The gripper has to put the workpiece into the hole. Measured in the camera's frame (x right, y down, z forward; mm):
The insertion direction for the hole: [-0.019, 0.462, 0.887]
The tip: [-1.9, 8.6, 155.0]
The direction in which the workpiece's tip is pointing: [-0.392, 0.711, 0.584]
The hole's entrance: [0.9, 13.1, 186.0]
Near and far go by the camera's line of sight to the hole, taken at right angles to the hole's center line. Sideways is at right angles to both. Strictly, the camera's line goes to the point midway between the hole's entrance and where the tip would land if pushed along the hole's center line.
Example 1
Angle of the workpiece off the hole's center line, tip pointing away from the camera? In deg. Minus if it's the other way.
-24

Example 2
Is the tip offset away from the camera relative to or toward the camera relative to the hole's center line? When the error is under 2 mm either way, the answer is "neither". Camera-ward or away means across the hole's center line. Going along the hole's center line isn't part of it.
toward

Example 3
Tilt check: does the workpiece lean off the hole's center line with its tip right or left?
left

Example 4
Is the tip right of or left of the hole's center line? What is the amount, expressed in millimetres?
left, 3.0 mm
